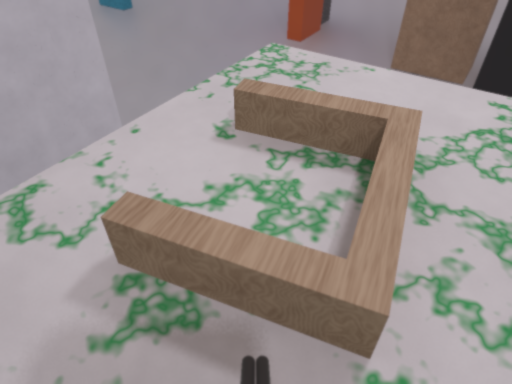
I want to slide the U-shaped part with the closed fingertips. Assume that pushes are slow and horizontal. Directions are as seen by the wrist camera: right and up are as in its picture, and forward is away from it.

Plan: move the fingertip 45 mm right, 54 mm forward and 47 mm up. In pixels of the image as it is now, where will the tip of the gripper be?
(343, 235)

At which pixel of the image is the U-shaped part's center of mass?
(317, 185)

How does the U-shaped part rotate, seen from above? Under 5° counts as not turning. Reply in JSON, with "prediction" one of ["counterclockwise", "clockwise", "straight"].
{"prediction": "counterclockwise"}

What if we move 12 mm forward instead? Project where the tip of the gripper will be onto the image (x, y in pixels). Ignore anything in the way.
(255, 364)
